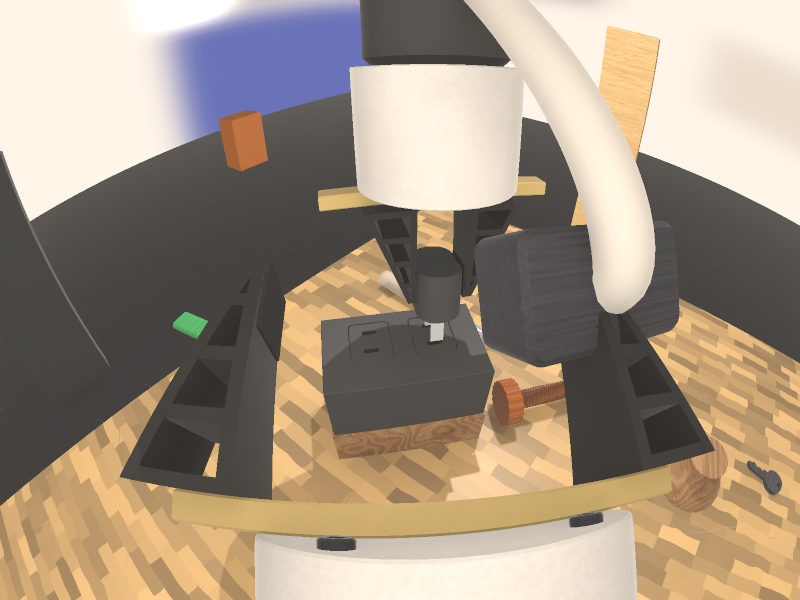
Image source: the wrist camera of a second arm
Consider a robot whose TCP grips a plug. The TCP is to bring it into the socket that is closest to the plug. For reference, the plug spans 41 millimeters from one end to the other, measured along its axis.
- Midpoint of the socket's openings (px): (431, 333)
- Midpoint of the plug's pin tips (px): (433, 332)
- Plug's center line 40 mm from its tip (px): (435, 262)
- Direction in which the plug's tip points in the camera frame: [0.03, 0.82, 0.57]
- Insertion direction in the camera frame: [0.01, 0.76, 0.65]
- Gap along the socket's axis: 4.2 mm
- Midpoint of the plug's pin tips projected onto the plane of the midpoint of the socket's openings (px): (432, 337)
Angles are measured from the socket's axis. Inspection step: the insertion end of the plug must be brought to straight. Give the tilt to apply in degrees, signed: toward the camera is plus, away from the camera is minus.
-5.6°
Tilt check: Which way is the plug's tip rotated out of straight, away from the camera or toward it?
The tip is rotated 5.6° toward the camera.
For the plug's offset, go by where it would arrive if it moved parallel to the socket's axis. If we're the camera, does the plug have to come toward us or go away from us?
away from us
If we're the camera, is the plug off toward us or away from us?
toward us
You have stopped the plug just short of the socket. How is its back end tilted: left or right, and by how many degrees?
Left, 1.6°
